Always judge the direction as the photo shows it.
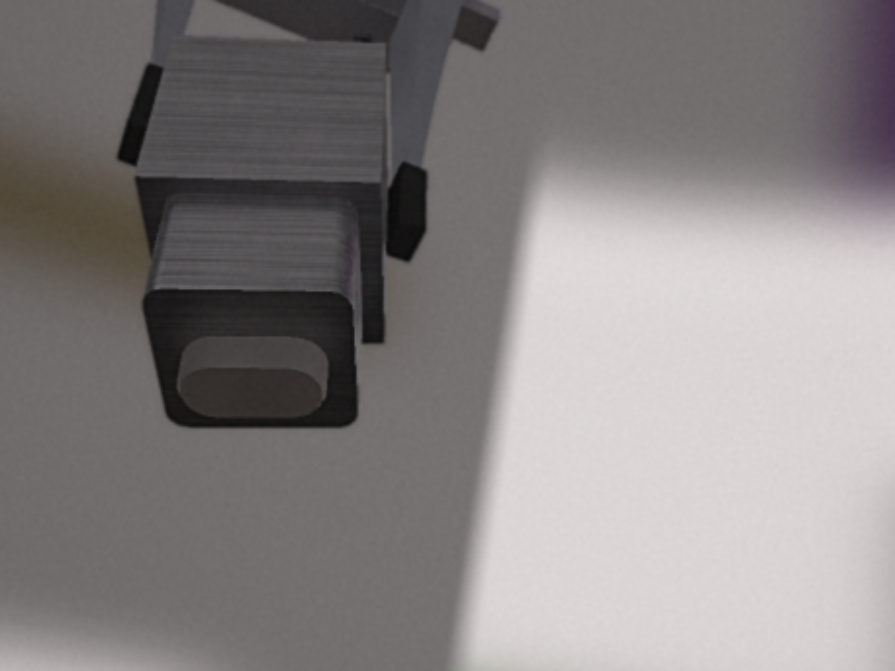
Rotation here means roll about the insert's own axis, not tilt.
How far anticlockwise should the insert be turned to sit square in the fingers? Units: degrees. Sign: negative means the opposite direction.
-22.3
